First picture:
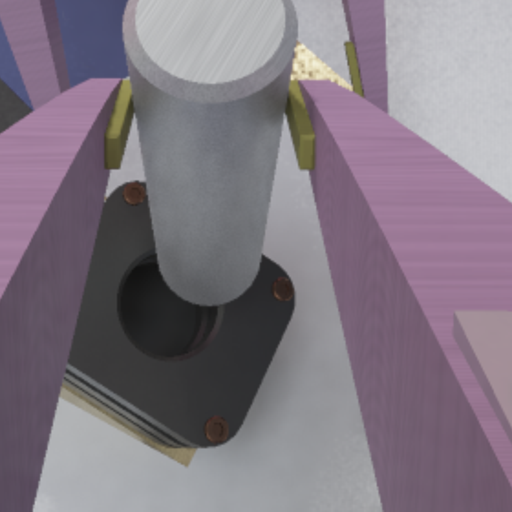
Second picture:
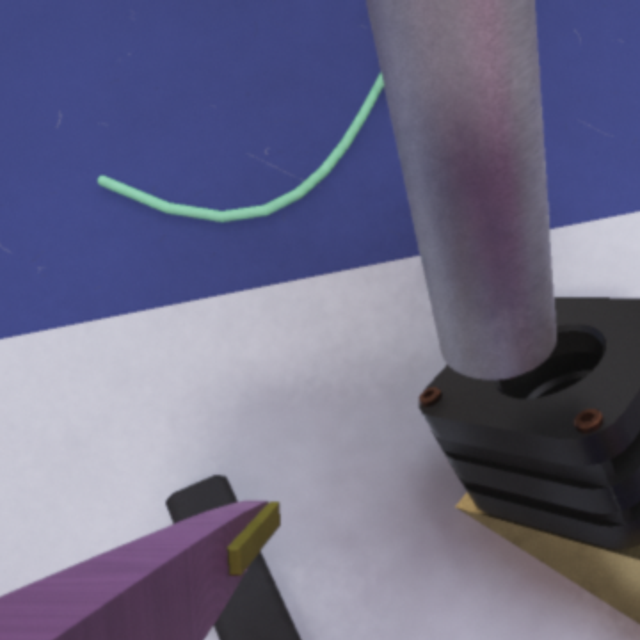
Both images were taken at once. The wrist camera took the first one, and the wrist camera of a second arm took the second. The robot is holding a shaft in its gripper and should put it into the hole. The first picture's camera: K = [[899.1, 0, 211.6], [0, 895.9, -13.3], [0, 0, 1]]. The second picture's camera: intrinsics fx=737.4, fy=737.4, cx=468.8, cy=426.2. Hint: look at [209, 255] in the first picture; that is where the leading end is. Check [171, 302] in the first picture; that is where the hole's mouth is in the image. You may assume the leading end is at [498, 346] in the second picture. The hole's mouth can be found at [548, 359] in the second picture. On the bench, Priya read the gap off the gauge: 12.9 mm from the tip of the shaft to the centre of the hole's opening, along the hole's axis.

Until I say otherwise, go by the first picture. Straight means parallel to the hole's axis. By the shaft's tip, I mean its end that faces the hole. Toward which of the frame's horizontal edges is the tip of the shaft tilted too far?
Toward the bottom edge

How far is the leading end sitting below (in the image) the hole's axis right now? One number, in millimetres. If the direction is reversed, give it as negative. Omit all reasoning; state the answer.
-9.8

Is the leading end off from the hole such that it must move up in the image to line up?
no

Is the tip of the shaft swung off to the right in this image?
Yes.
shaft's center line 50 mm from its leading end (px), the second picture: [468, 124]
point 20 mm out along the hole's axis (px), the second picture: [518, 289]
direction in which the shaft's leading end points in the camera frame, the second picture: [0.14, 0.69, 0.71]
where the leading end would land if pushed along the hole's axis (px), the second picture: [519, 391]
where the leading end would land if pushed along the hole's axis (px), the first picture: [195, 264]

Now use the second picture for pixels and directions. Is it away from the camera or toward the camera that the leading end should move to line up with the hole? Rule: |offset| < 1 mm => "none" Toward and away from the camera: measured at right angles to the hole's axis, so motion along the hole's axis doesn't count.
away

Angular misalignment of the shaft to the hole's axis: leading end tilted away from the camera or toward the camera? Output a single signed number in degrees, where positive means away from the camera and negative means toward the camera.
11

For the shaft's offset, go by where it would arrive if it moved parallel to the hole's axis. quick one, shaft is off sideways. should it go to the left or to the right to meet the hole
to the right

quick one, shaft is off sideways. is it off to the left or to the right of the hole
to the left
